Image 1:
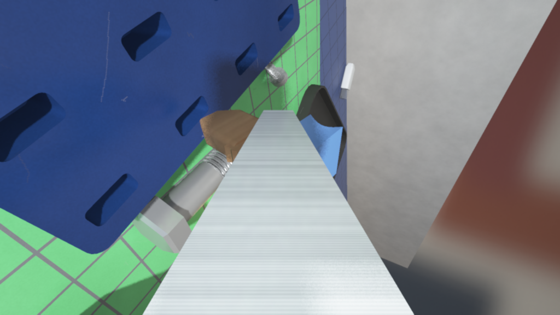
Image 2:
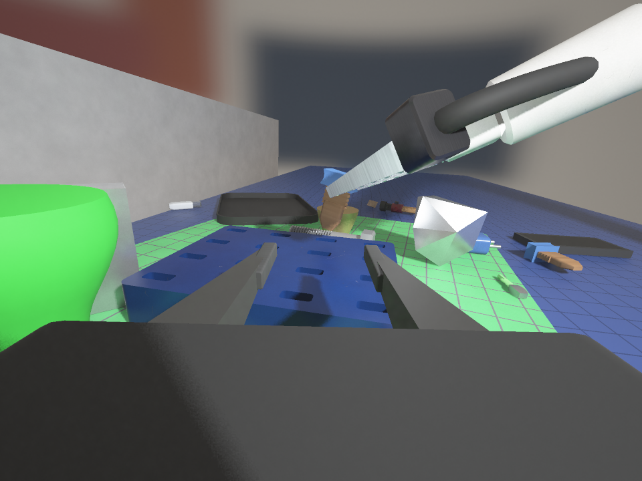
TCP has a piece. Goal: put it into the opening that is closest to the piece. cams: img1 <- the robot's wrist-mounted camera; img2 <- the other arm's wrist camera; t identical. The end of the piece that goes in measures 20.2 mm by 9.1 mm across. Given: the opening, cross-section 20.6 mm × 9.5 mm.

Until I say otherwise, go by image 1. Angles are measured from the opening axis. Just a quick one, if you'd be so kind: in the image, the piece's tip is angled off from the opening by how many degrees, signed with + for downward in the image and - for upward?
-9°
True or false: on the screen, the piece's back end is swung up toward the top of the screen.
False
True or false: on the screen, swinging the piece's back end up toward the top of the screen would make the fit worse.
False
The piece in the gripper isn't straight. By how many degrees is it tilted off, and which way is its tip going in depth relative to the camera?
8°, tip away from the camera
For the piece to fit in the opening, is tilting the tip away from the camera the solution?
No
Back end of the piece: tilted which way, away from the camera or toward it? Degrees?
Toward the camera, 8°
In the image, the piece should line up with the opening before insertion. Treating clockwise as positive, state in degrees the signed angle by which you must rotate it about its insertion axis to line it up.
-14°
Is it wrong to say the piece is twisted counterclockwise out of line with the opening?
Yes
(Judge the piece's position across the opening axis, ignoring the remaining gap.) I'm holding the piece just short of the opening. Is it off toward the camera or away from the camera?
It's off toward the camera.
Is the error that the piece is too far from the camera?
No
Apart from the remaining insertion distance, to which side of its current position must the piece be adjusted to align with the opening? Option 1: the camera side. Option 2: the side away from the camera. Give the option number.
2
